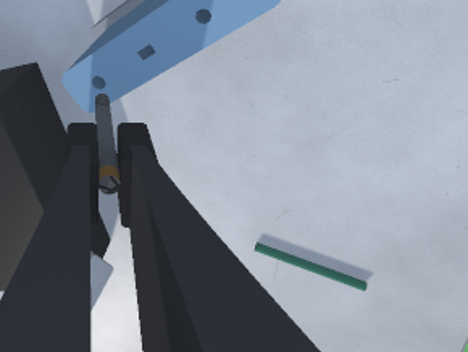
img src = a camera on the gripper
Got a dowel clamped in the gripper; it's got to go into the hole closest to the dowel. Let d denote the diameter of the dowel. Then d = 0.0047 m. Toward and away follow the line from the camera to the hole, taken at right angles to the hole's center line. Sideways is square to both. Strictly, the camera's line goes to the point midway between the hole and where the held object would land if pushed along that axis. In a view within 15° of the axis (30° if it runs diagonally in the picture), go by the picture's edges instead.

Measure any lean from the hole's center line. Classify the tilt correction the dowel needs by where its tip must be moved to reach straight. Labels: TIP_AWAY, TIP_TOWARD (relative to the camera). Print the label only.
TIP_TOWARD

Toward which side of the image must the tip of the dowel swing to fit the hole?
Right

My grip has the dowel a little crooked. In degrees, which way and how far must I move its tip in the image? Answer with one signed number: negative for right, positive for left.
-12°

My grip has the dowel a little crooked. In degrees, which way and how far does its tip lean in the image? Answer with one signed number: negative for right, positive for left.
12°

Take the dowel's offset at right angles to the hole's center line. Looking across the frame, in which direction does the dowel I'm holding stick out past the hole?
To the right.

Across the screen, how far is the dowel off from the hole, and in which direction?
4.4 mm to the right
